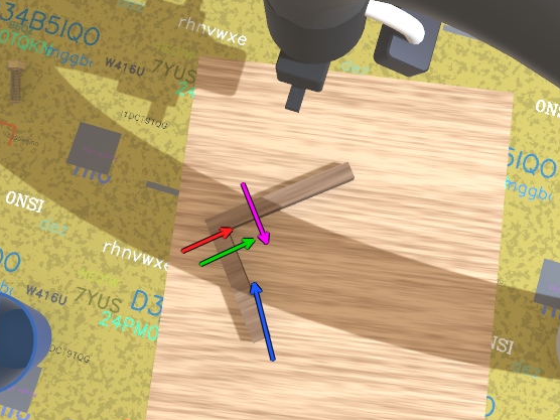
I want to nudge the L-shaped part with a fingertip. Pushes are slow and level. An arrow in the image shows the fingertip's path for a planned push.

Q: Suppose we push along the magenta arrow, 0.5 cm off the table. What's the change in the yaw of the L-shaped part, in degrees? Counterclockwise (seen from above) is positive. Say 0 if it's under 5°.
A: 0
